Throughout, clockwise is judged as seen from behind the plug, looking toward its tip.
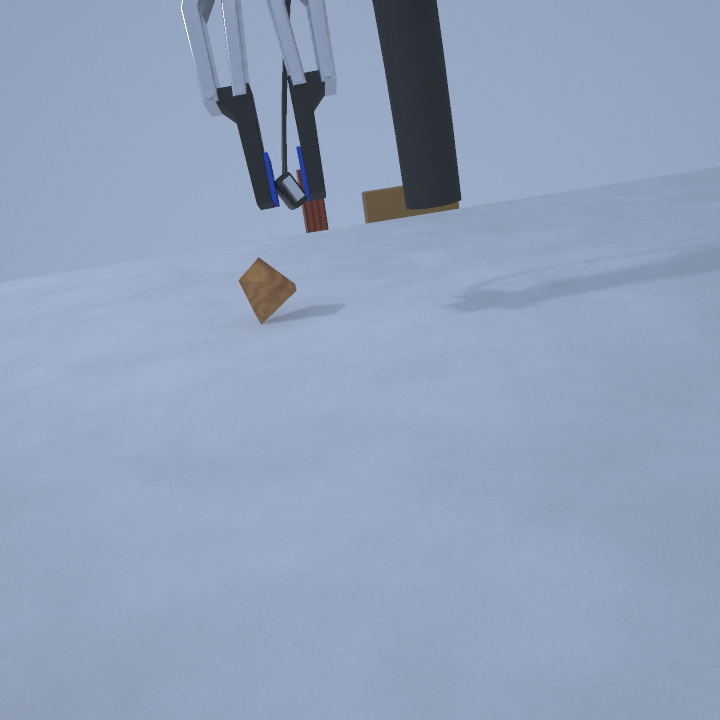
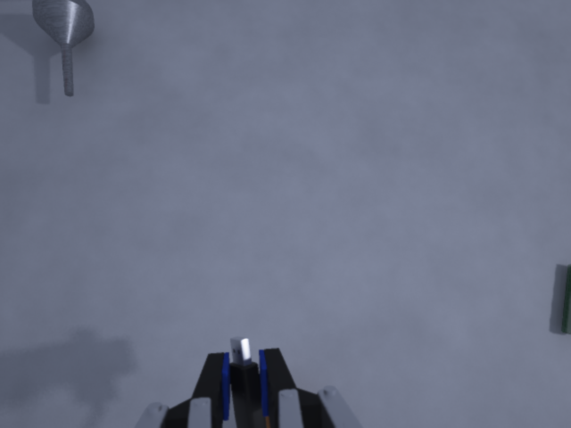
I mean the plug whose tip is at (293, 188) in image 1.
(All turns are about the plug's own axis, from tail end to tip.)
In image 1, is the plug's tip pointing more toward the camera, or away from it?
Toward

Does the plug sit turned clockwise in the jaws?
Yes

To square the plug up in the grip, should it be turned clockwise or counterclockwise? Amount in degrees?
27° counterclockwise
